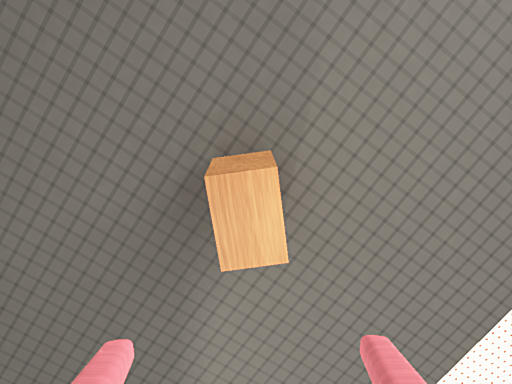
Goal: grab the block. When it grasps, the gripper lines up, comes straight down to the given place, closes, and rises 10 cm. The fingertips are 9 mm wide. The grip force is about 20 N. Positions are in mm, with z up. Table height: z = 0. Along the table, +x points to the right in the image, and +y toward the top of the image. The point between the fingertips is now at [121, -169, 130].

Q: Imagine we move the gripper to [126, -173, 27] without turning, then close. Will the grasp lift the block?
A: Yes
